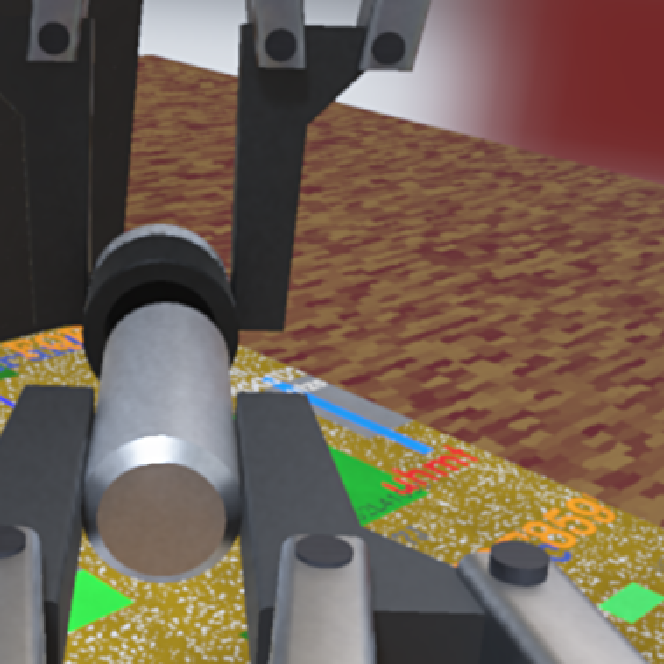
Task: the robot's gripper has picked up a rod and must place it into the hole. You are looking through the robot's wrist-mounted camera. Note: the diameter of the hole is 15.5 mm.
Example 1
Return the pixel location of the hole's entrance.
(160, 336)
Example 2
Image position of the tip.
(166, 357)
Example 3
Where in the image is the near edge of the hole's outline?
(158, 280)
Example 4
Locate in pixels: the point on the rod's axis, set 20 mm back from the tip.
(164, 421)
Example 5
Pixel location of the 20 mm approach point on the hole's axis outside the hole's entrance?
(162, 383)
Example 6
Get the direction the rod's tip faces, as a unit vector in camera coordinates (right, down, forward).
[0.01, -0.33, 0.94]
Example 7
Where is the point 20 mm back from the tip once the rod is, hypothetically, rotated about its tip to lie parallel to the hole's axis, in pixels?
(168, 413)
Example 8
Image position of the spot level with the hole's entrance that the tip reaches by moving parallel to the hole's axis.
(164, 322)
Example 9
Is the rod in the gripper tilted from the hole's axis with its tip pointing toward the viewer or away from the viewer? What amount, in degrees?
3° toward
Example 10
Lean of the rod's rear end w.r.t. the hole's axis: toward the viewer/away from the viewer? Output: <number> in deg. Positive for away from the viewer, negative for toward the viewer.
3
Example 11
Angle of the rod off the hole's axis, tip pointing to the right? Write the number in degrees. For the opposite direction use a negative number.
1
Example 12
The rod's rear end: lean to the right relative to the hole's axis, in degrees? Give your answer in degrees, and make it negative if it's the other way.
-1
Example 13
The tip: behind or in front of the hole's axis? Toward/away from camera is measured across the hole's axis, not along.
in front
